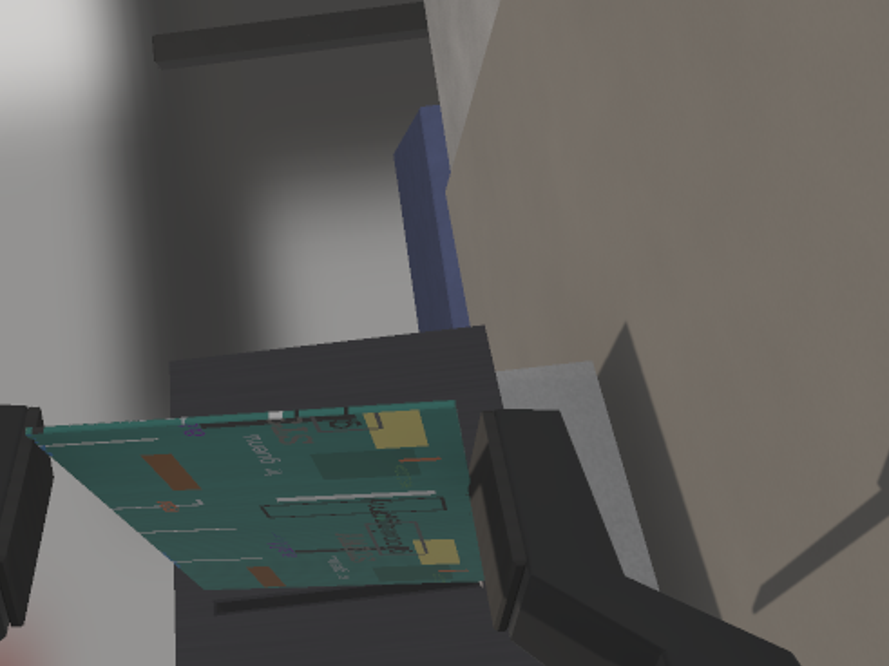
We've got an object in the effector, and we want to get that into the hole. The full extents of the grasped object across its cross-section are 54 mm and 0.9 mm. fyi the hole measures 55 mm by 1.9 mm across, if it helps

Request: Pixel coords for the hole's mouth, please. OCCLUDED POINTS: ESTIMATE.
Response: (346, 593)
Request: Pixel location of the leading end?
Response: (343, 583)
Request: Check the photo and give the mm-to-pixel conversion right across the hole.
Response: 4.8
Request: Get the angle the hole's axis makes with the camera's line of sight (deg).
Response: 8.3 deg
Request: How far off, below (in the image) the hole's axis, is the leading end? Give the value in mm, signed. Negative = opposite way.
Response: 1.6
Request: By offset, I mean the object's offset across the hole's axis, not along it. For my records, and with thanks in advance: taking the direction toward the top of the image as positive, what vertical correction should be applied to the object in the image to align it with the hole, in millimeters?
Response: +1.6 mm
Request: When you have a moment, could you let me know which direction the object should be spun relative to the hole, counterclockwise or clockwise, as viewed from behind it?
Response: Counterclockwise
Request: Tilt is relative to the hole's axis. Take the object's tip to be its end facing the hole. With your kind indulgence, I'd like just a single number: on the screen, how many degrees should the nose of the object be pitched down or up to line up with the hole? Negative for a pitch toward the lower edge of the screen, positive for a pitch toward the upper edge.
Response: +3.5°
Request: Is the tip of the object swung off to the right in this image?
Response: Yes.
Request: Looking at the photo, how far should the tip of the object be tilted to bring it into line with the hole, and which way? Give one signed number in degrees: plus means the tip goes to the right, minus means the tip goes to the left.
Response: -7.0°
